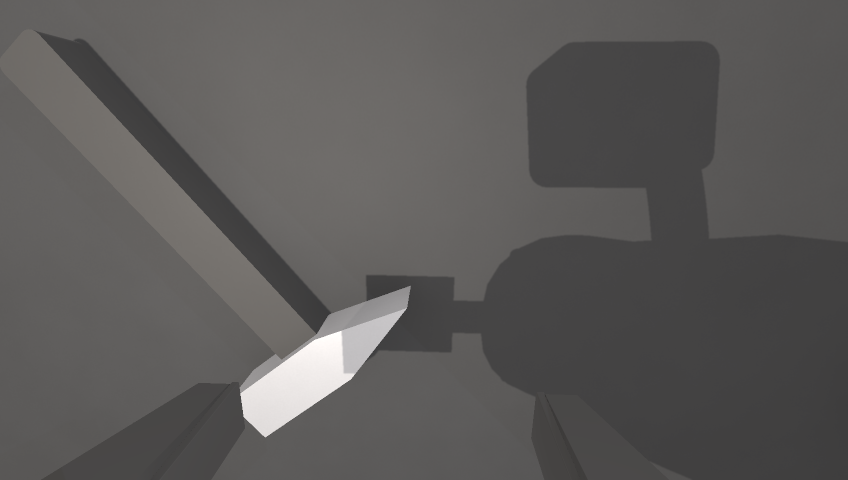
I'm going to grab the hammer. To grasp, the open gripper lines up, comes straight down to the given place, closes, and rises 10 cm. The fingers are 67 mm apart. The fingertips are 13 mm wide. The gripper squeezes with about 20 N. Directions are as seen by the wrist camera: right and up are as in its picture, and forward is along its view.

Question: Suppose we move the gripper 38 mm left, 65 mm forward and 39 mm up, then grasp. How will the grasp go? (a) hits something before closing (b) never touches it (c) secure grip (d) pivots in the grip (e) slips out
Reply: a

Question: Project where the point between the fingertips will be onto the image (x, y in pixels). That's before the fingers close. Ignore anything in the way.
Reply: (309, 240)
